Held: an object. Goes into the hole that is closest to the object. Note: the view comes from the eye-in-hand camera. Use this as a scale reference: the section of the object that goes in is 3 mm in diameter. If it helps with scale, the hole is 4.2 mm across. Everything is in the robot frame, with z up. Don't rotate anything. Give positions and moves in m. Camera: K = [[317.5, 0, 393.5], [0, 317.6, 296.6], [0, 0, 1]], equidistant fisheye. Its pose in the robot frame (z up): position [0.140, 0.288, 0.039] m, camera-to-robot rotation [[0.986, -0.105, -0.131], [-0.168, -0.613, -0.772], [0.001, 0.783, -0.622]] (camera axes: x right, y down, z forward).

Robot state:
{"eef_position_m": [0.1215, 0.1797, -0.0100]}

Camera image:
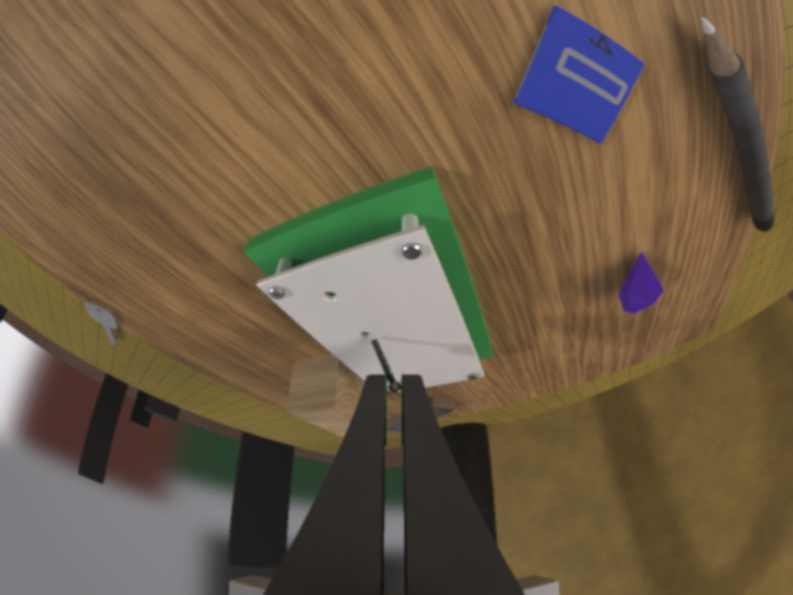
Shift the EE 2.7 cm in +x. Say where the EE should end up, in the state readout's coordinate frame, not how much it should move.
[0.1485, 0.1797, -0.0100]

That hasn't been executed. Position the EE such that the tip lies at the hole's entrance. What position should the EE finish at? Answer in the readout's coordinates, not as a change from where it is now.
[0.1181, 0.1810, -0.0116]
